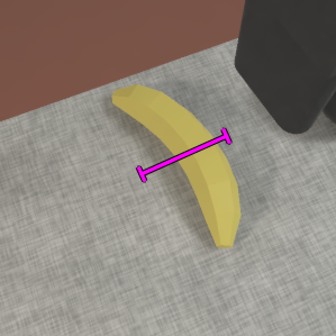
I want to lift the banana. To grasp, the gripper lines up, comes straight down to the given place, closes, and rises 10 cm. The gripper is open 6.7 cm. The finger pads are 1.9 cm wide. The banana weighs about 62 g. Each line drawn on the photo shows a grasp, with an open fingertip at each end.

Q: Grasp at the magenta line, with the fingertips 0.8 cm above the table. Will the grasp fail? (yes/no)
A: no
